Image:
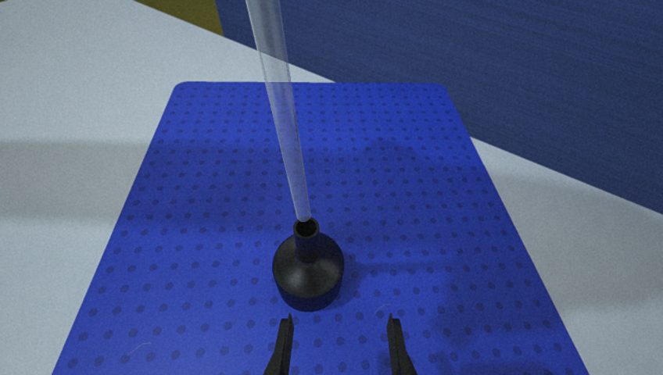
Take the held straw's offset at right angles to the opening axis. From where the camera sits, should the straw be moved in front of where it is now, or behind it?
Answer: in front

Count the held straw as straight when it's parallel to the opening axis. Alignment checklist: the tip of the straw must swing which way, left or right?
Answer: left

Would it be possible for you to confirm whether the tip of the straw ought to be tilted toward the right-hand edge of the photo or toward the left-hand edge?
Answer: It ought to be tilted toward the left-hand edge.

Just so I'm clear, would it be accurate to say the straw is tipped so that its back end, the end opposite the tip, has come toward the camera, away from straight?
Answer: Yes

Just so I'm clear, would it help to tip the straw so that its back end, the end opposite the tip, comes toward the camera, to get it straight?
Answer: No

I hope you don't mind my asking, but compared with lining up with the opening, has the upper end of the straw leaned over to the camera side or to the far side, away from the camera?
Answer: Camera side

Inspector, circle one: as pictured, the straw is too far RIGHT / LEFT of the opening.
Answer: Left

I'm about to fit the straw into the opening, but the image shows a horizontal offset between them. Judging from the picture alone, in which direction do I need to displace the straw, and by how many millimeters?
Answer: Right, 0.8 mm.

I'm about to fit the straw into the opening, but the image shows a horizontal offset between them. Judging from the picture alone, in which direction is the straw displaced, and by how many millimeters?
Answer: Left, 0.8 mm.
